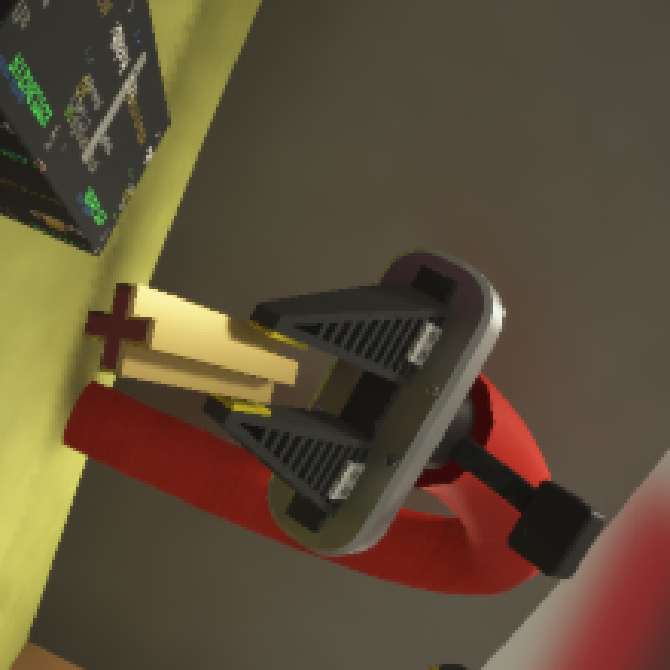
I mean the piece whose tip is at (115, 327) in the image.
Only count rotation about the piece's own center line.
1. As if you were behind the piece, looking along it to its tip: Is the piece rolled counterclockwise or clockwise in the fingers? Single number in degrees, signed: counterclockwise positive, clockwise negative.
-19
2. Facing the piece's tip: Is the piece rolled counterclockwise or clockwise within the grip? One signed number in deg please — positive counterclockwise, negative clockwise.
19
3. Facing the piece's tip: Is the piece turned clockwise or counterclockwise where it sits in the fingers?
Counterclockwise
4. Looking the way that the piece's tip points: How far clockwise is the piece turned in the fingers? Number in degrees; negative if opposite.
19
